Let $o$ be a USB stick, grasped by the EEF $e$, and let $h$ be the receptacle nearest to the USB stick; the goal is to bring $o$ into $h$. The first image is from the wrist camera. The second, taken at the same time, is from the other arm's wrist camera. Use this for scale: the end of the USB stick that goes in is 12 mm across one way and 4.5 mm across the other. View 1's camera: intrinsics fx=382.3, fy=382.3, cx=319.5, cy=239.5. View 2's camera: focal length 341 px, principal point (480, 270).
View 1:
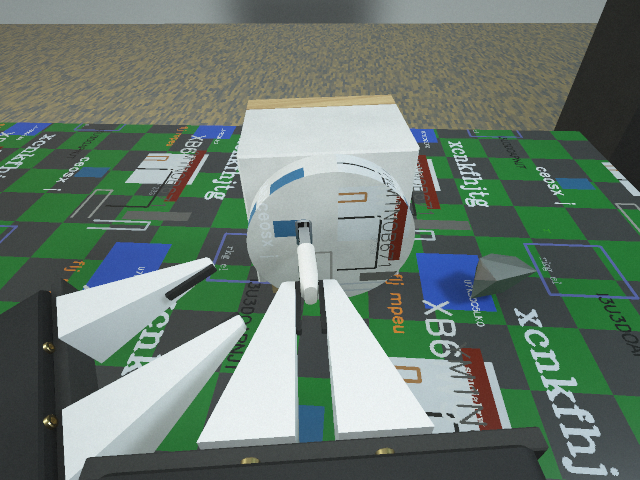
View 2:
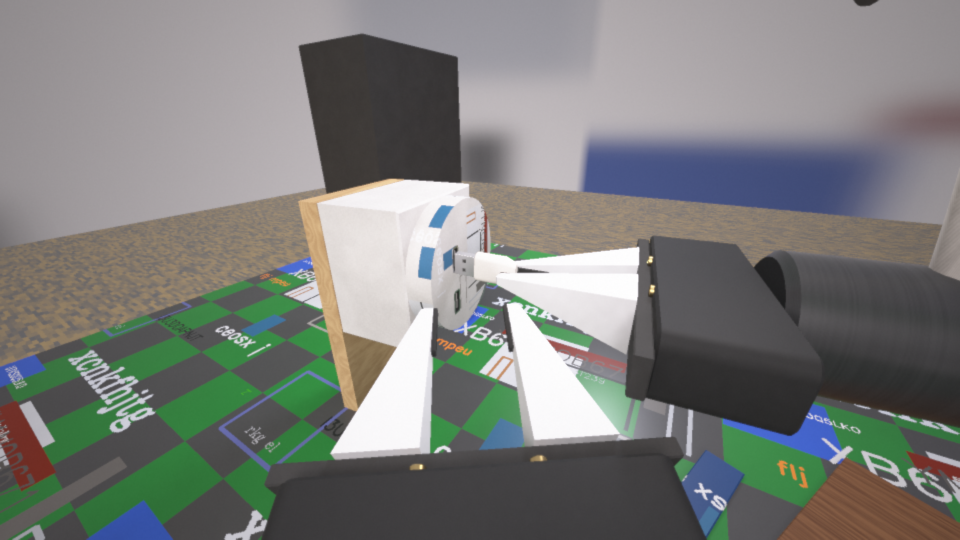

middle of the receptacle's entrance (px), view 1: (304, 233)
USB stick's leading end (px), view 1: (304, 236)
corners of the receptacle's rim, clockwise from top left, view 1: (297, 222), (309, 221), (310, 243), (299, 243)
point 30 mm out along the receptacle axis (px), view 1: (306, 281)
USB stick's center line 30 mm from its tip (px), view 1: (309, 287)
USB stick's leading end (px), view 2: (456, 262)
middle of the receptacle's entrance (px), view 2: (455, 259)
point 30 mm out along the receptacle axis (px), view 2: (506, 267)
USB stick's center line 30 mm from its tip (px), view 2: (508, 271)
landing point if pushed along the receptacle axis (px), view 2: (455, 262)
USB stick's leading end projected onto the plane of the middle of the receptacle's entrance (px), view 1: (304, 236)

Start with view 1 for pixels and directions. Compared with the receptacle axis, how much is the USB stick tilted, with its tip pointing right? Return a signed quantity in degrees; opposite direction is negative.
-3

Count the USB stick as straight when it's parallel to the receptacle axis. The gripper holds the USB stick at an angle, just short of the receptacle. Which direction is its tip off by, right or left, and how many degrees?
Left, 3 degrees

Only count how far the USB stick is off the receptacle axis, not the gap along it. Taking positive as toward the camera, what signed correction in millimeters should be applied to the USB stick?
+1.8 mm

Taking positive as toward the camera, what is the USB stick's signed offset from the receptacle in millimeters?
-1.8 mm

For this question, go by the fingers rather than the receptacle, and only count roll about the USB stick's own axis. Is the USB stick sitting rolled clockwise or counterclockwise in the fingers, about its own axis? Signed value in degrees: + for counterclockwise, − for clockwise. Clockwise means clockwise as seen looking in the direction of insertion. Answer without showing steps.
0

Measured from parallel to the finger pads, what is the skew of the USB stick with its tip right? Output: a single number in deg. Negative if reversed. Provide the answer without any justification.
-3

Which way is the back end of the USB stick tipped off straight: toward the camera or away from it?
The back end is tipped away from the camera.

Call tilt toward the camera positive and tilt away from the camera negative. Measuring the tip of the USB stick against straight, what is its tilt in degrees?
+2°

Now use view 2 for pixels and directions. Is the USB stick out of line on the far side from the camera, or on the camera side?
On the far side from the camera, 0.7 mm.
